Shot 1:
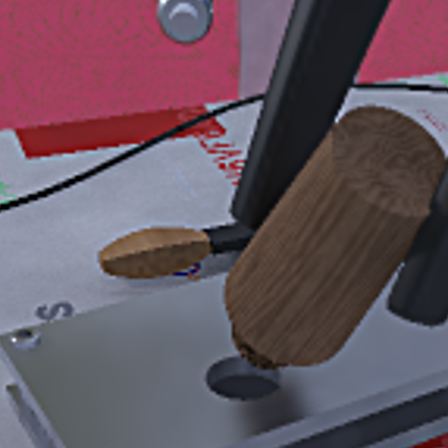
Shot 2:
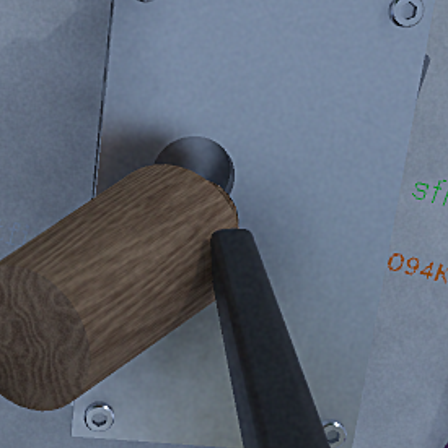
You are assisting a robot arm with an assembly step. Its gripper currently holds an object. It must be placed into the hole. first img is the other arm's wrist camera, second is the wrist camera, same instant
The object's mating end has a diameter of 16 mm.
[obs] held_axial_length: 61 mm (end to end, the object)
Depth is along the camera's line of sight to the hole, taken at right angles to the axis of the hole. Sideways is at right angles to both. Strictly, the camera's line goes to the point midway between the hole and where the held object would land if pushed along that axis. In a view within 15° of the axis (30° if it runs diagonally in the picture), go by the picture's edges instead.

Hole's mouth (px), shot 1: (244, 377)
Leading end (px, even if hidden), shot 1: (264, 339)
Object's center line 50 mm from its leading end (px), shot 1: (364, 200)
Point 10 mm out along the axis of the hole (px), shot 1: (243, 338)
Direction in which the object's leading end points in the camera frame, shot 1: [-0.37, 0.40, 0.84]
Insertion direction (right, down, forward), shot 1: [-0.01, 0.78, 0.63]
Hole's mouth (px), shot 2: (193, 177)
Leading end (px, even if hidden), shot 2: (202, 216)
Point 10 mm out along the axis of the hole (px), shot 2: (200, 189)
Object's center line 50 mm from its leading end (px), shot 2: (65, 310)
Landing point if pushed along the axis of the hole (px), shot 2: (197, 207)
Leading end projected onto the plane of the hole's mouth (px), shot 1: (264, 365)

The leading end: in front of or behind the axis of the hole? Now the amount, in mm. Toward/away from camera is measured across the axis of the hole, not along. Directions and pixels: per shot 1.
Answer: Behind, 4.4 mm

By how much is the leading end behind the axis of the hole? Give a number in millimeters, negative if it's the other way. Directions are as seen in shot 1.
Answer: 4.4

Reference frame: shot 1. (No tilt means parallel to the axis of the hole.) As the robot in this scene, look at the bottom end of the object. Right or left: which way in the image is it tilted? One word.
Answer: left

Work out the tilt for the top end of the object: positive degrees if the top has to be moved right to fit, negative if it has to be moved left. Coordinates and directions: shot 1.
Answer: -20°

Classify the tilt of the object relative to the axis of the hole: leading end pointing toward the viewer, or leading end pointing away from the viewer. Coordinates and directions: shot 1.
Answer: Away
